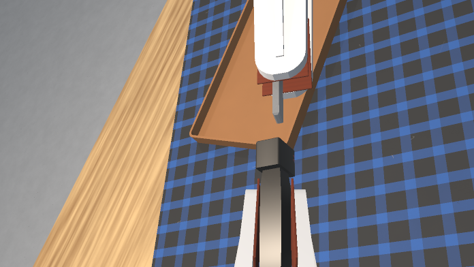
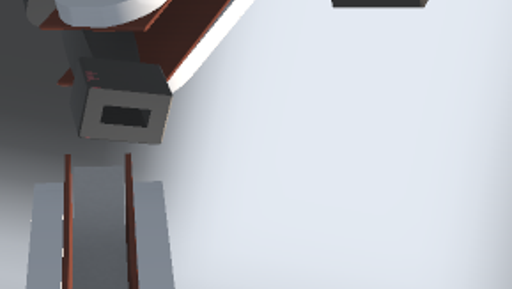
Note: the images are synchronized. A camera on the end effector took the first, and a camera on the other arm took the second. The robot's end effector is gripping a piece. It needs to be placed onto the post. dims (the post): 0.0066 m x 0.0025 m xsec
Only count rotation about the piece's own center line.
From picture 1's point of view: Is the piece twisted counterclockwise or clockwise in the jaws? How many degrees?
25.9 degrees counterclockwise
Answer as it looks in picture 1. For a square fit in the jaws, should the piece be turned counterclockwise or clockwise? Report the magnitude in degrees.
25.9 degrees clockwise
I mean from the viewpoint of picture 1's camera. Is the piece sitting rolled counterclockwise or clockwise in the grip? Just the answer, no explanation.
Counterclockwise
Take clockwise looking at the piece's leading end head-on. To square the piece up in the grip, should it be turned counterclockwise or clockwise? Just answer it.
Counterclockwise
